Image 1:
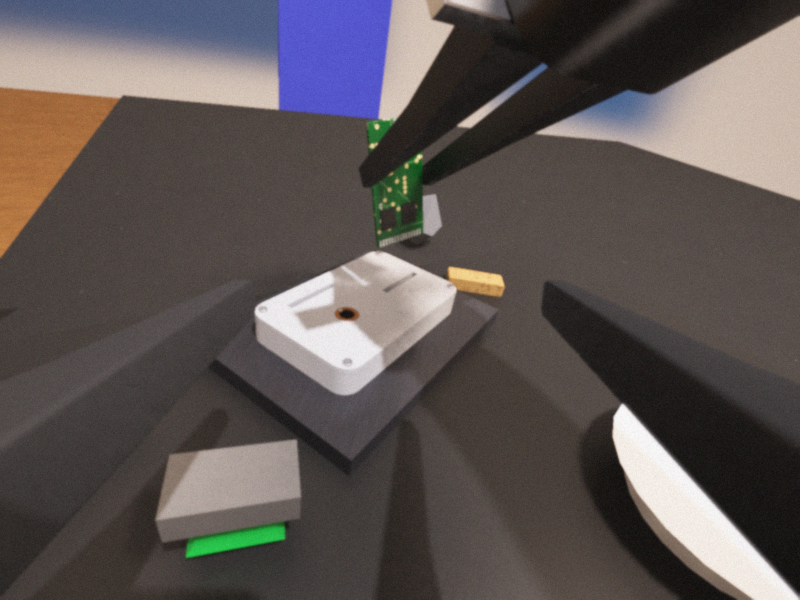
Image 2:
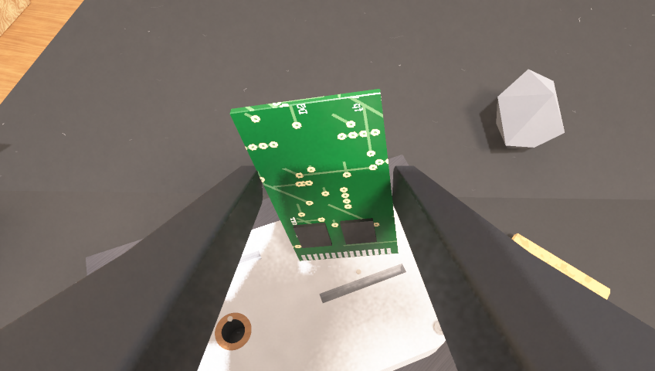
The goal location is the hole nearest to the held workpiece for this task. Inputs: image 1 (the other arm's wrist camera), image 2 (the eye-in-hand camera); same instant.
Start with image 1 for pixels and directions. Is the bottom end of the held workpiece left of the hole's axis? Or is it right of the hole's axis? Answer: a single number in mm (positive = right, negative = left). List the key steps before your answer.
Tip at x=400, y=240, hole at x=400, y=281
Gap along the axis ≈ 30.5 mm
Pushed straight in, it lands at x=393, y=284
Its miss has a component of 6.7 px left
Scale that way ≈ 1.57 px/mm
Offset = 6.7 / 1.57 = 4.3 mm
So: -4.3
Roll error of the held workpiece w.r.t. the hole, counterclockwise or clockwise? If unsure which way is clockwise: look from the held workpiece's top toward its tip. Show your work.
Across its tip, its midline runs from x=377, y=248 to x=422, y=233
Matched to the hole, that would run from x=384, y=250 to x=415, y=230
So it's rolled about 20° clockwise
So: clockwise
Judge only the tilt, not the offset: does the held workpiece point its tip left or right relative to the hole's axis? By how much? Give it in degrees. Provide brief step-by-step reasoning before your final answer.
Tip at x=400, y=240
50 mm back along its center line: x=396, y=152
If it were straight, that would be at x=415, y=153
The difference has a component of 19.1 px left
At about 1.9 px/mm, that's 19.1 / 1.9 = 10.1 mm
Its top leans asin(10.1 / 50) = 12° that way, so its tip points right
So: 12 deg right
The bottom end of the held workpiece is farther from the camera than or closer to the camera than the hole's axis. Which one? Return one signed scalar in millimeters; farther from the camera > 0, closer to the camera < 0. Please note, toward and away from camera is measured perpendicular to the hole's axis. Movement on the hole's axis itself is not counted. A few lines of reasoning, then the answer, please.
Image 1: tip at x=400, y=240, hole at x=400, y=281
Image 2: tip at x=348, y=255, hole at x=363, y=282
Let g be the gap along the axis, d the offset away from image 1's camera, and s the offset to the right in image 1
s ≈ -4.3 mm
In image 1 it looks 24.1 mm out along the axis: 0.87 g + 0.5 d = 24.1
In image 2 it looks 8.0 mm out along the axis: 0.33 g + 0.82 d - 0.47 s = 8.0
Solving: g = 30.6 mm, d = -5.0 mm
So: -5.0
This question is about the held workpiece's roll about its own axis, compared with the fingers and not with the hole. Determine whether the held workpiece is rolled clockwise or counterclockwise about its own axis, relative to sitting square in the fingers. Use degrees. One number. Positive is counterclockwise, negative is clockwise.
-1
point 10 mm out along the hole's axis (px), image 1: x=403, y=268
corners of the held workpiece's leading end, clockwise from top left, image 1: x=376, y=247, x=422, y=232, x=423, y=233, x=378, y=248
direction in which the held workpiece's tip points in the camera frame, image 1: [0.05, 0.85, 0.52]
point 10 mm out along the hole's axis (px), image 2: x=364, y=274
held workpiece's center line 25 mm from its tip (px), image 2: x=335, y=212
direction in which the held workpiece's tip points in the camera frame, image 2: [0.18, 0.62, 0.77]
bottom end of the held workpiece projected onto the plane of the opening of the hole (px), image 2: x=347, y=285
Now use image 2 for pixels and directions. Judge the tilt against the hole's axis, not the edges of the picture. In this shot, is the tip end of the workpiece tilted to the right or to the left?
It's tilted to the right.
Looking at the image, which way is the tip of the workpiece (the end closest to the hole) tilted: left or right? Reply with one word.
right
